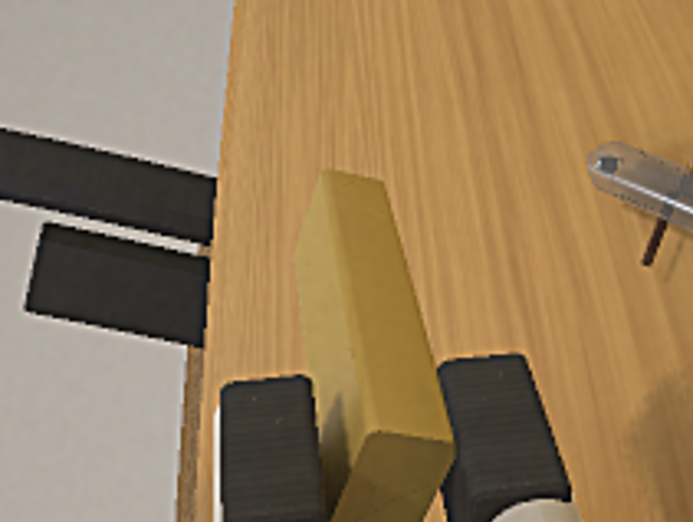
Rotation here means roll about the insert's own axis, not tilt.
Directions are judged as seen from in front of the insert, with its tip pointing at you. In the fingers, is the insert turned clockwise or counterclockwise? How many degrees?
counterclockwise, 20.2°

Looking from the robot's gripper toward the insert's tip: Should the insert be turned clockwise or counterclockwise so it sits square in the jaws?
counterclockwise
